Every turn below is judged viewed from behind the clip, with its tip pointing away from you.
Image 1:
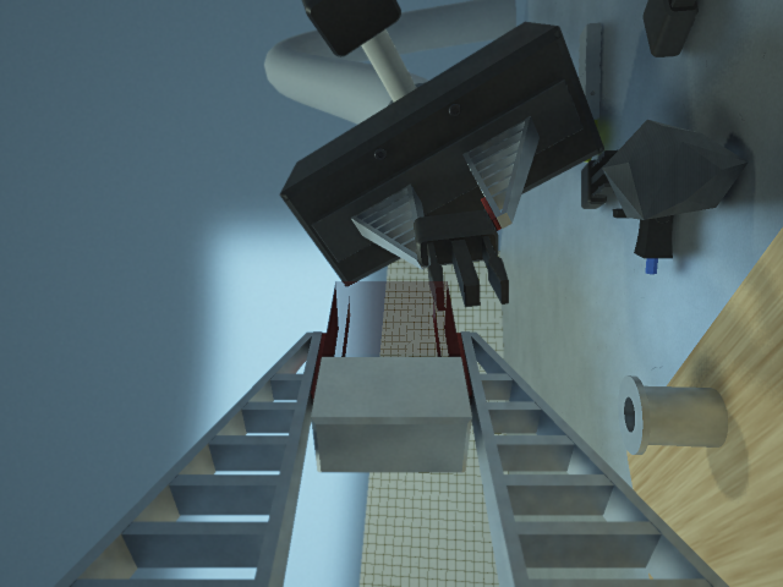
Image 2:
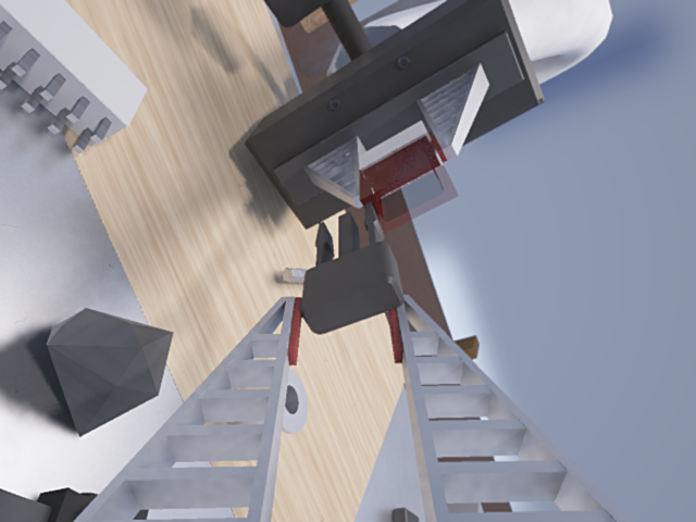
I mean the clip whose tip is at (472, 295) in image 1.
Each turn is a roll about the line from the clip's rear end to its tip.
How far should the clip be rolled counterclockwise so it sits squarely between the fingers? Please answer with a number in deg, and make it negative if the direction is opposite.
-23.5
